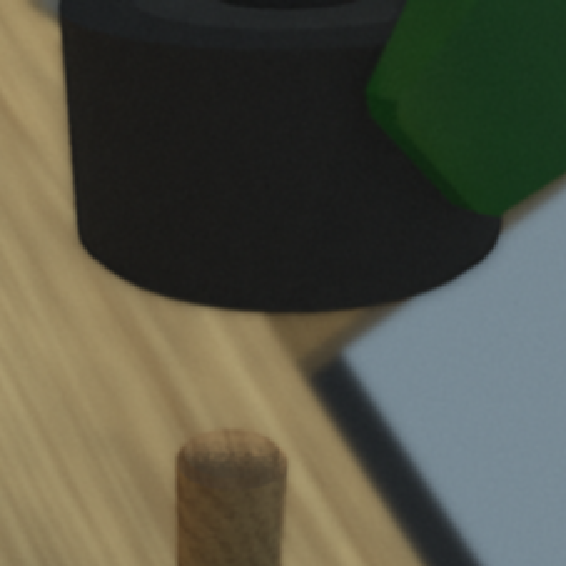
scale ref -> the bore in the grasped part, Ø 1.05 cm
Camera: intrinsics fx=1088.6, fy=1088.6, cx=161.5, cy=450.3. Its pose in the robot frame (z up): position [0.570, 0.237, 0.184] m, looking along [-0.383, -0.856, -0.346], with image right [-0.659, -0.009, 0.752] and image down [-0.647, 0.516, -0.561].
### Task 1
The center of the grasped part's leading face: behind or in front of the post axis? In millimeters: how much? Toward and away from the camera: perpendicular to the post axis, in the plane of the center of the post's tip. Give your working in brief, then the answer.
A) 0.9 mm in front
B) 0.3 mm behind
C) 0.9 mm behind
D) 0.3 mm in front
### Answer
Leading end at [284, 227], post at [231, 451]
Gap along the axis ≈ 20.3 mm
Pushed straight on, it lands at [273, 458]
Its miss has a component of 5.2 px toward the viewer
Scale that way ≈ 6.11 px/mm
Offset = 5.2 / 6.11 = 0.9 mm
Answer: A
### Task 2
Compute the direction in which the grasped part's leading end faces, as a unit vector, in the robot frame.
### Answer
[-0.77, -0.04, -0.63]
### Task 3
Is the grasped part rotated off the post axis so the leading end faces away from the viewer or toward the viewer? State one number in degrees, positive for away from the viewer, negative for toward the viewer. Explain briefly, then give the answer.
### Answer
Leading end at [284, 227]
10 mm back along its center line: [288, 91]
If it were straight, that would be at [290, 90]
The difference has a component of 1.3 px toward the viewer
At about 3.34 px/mm, that's 1.3 / 3.34 = 0.4 mm
Its back end leans asin(0.4 / 10) = 2° that way, so its leading end points away from the viewer
Answer: 2
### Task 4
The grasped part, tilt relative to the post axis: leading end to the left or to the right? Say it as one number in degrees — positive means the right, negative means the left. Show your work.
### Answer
Leading end at [284, 227]
10 mm back along its center line: [288, 91]
If it were straight, that would be at [290, 90]
The difference has a component of 2.8 px to the left
At about 14.37 px/mm, that's 2.8 / 14.37 = 0.2 mm
Its back end leans asin(0.2 / 10) = 1° that way, so its leading end points to the right
Answer: 1
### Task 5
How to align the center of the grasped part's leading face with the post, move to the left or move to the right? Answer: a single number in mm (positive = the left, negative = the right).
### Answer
3.5
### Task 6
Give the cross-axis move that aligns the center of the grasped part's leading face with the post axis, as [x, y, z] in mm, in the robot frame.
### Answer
[2.2, -1.1, -2.6]
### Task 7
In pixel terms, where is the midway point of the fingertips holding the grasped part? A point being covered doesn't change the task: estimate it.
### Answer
[259, 110]
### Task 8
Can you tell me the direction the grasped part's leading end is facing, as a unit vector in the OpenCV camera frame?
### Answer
[0.04, 0.84, 0.55]
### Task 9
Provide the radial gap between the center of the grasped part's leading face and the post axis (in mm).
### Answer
3.6
